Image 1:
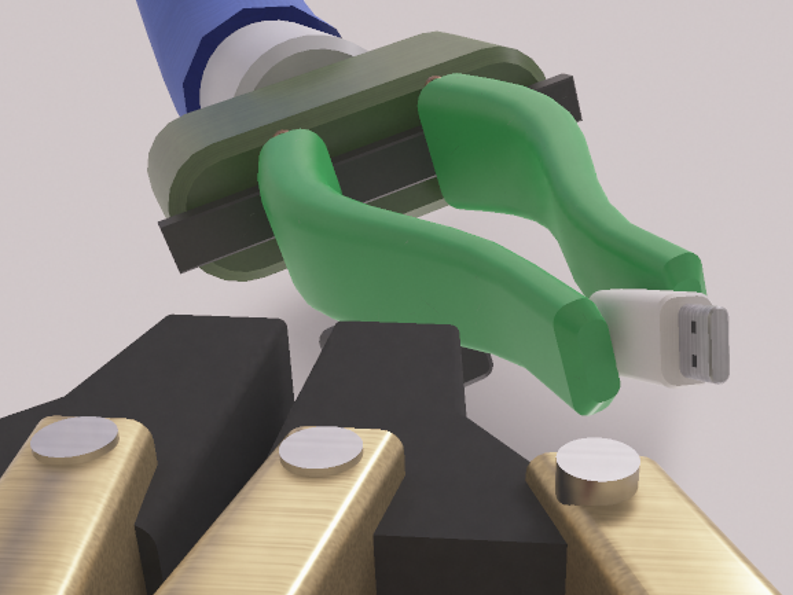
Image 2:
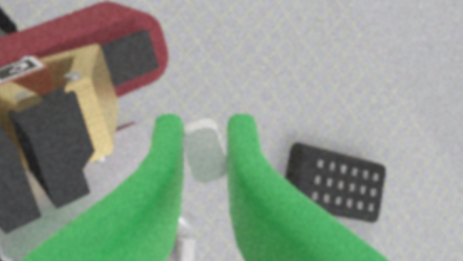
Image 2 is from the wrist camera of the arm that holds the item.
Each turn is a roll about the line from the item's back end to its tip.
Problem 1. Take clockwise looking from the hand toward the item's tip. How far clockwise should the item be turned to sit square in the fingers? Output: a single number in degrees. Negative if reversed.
18
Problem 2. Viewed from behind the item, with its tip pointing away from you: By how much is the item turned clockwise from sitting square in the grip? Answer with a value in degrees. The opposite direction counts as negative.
-18
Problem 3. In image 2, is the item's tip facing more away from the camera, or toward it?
Away
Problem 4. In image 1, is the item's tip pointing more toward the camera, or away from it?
Toward
